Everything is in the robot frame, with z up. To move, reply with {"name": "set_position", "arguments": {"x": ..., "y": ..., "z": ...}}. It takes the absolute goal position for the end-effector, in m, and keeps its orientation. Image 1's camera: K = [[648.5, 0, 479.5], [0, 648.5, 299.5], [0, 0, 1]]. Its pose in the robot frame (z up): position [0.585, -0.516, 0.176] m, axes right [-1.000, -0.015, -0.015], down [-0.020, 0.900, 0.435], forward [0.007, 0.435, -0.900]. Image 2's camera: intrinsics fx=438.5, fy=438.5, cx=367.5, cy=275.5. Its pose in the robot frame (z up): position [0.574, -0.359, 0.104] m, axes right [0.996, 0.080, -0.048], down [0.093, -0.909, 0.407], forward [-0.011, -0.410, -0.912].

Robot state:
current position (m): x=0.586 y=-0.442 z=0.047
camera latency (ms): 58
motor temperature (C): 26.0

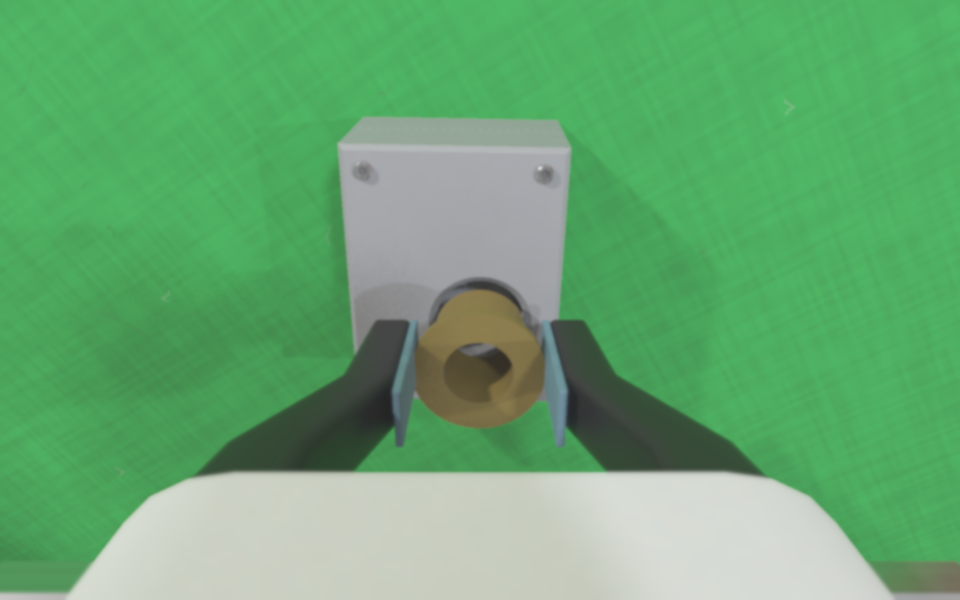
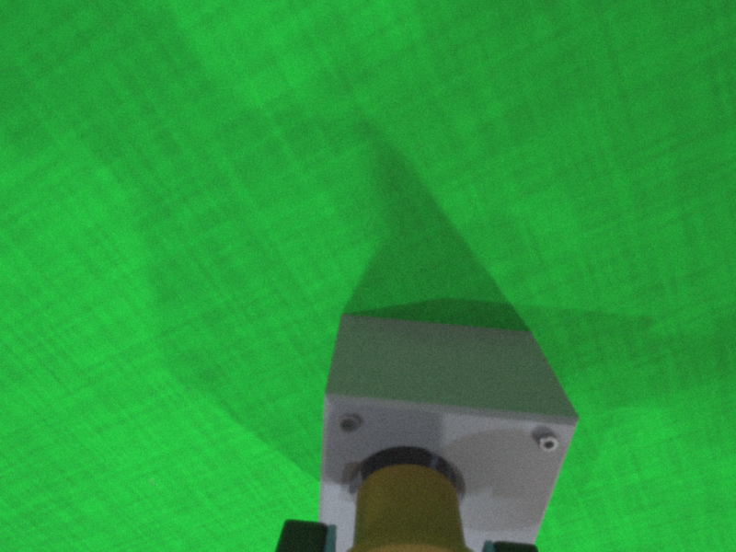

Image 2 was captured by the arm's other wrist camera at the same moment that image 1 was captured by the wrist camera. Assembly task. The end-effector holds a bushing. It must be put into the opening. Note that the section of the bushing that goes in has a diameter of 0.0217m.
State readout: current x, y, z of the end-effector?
x=0.586 y=-0.442 z=0.047
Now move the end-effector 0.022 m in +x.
{"name": "set_position", "arguments": {"x": 0.608, "y": -0.442, "z": 0.047}}
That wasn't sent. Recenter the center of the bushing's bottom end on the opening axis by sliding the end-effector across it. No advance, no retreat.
{"name": "set_position", "arguments": {"x": 0.586, "y": -0.442, "z": 0.047}}
